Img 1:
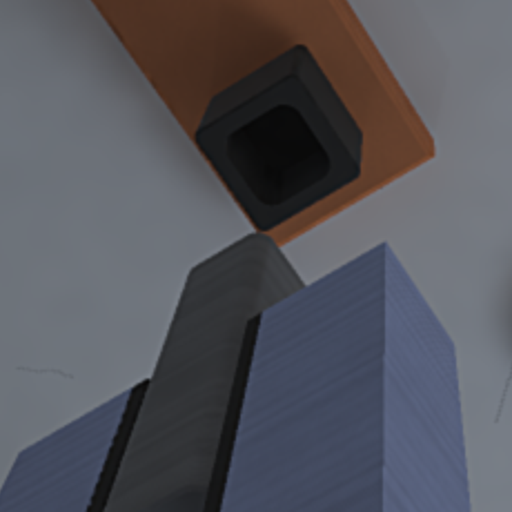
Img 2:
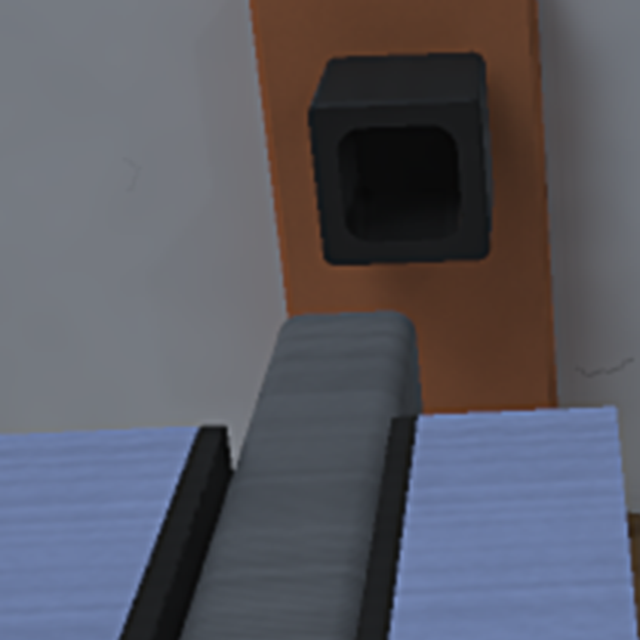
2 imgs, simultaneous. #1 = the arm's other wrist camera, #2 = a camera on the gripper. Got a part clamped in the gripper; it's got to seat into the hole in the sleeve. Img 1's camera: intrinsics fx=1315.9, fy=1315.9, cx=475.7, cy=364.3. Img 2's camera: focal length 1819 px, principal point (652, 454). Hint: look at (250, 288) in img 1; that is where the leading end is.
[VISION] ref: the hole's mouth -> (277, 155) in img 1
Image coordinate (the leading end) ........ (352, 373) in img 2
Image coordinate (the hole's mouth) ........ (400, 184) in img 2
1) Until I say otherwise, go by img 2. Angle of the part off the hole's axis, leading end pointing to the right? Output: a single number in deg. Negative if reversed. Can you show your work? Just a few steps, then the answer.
Leading end at (352, 373)
30 mm back along its center line: (305, 587)
If it were straight, that would be at (306, 586)
The difference has a component of 0.5 px to the left
At about 17.47 px/mm, that's 0.5 / 17.47 = 0.0 mm
Its back end leans asin(0.0 / 30) = 0° that way
Answer: 0
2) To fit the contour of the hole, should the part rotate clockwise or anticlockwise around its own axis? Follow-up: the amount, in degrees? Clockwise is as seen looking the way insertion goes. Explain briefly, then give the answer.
Across its leading end, its midline runs from (284, 376) to (420, 370)
Matched to the hole, that would run from (284, 376) to (420, 370)
So it's rolled about 0°
Answer: 0°
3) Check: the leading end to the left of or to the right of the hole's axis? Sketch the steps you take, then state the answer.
Leading end at (352, 373), hole at (400, 184)
Gap along the axis ≈ 43.6 mm
Pushed straight in, it lands at (393, 183)
Its miss has a component of 6.7 px to the left
Scale that way ≈ 10.77 px/mm
Offset = 6.7 / 10.77 = 0.6 mm
Answer: Left
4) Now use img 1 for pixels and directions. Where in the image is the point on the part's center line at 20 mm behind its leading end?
(228, 379)
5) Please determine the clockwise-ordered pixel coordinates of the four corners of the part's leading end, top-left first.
(180, 273), (263, 224), (319, 302), (238, 349)
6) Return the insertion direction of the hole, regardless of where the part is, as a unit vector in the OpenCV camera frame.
[-0.06, -0.45, 0.89]
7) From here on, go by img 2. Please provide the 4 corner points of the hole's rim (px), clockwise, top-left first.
(334, 128), (455, 124), (464, 238), (346, 243)
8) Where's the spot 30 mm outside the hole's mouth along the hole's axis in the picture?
(375, 304)
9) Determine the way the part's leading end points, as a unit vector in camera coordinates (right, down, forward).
[-0.06, -0.45, 0.89]
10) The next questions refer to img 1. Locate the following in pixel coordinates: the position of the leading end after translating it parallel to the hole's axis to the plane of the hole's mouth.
(282, 154)
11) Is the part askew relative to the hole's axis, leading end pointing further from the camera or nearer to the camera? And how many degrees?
0°
